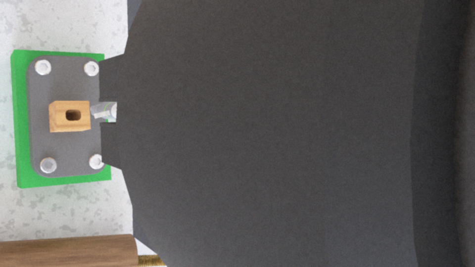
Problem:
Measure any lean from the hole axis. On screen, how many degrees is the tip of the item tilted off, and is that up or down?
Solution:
5.7°, up

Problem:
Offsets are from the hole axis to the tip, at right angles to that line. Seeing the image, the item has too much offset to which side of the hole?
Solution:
The right

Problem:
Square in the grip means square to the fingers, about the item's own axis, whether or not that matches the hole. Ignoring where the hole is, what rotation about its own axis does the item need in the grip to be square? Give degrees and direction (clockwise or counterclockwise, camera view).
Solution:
12.1° clockwise

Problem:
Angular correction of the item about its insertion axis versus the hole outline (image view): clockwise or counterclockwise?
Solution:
clockwise
